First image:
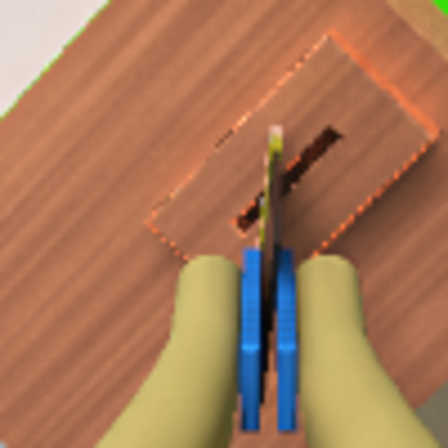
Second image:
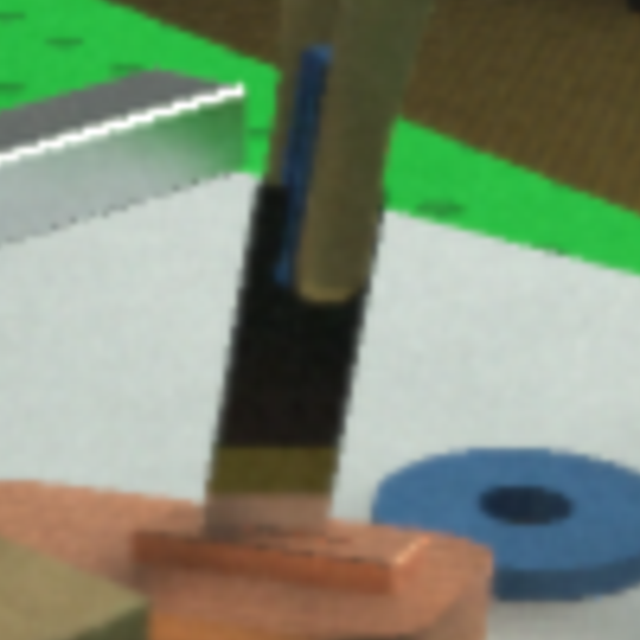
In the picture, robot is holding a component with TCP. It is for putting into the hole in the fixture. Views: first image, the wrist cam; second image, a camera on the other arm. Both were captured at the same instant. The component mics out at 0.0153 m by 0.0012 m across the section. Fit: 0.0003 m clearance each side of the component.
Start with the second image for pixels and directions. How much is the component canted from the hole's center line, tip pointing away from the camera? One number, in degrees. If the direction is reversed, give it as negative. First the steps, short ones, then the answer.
If it were straight, the component would be seen about 78° from end-on
It's seen about 67° from end-on
Its rear end leans 78 - 67 = 11° nearer to the camera, so its tip points further from the camera
So: 11
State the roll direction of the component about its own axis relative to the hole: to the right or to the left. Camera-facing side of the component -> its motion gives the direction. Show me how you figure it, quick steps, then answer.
Across its tip, its midline runs from (201, 525) to (325, 525)
Matched to the hole, that would run from (201, 509) to (327, 542)
So it's rolled about 37° to the right
So: Right
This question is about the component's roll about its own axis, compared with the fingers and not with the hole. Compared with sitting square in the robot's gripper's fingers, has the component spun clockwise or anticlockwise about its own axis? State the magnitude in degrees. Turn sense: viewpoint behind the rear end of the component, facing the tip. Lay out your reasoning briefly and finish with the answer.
Across its tip, its midline runs from (201, 525) to (325, 525)
Square in the fingers, that would run from (203, 528) to (323, 523)
So it's rolled about 6° clockwise
So: Clockwise, 6 deg
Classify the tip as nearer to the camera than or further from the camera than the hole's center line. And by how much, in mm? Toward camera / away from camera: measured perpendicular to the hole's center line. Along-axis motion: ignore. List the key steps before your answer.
The second image: tip at (263, 525), hole at (281, 532)
The first image: tip at (268, 193), hole at (286, 181)
Let g be the gap along the axis, d the offset away from the second image's camera, and s the offset to the right in the second image
s ≈ -2.0 mm
In the second image it looks 0.6 mm out along the axis: 0.98 g + 0.22 d = 0.6
In the first image it looks -0.8 mm across the axis (right is positive): -0.99 d - 0.11 s = -0.8
Solving: g = 0.4 mm, d = 1.0 mm
So: Further, 1.0 mm
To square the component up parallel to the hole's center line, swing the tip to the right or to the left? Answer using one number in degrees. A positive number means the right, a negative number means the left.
5
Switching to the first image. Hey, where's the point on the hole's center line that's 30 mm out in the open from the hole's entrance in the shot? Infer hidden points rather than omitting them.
(224, 267)
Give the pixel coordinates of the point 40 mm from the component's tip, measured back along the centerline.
(268, 323)
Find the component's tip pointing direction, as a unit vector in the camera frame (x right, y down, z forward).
[0.00, -0.24, 0.97]
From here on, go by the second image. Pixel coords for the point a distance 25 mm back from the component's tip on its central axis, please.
(299, 320)
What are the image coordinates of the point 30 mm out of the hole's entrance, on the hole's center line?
(301, 270)
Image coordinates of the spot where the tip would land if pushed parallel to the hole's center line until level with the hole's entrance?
(263, 528)
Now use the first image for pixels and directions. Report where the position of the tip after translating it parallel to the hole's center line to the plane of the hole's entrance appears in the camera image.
(269, 192)
